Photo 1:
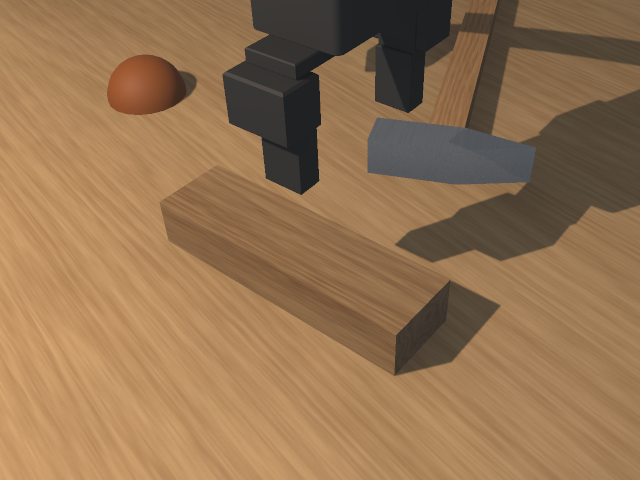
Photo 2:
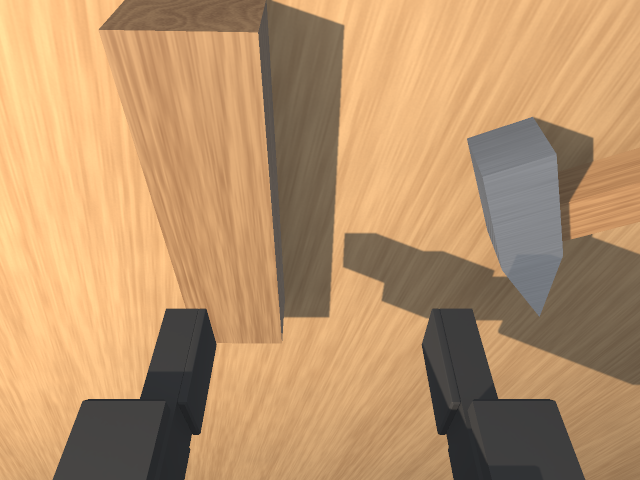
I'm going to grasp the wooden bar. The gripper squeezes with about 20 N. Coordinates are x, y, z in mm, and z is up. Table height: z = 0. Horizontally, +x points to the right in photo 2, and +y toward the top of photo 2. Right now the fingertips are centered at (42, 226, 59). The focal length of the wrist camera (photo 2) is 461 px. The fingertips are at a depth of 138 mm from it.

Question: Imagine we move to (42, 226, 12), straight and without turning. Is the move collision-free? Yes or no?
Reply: No

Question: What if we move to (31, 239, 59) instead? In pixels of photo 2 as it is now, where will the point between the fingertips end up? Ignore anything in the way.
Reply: (281, 300)

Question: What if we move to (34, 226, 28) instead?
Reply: (298, 251)

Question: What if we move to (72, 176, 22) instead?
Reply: (390, 321)

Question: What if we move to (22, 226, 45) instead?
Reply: (257, 289)

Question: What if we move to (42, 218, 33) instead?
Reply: (320, 276)

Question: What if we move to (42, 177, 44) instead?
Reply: (320, 365)
